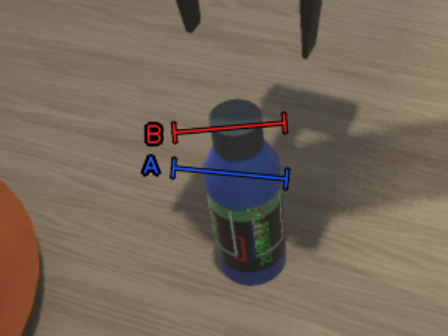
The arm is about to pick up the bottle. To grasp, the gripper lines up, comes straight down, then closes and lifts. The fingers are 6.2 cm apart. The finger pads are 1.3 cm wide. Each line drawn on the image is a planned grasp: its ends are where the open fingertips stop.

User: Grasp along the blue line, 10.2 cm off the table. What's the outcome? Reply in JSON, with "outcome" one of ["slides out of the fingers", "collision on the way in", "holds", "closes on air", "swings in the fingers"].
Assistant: {"outcome": "slides out of the fingers"}
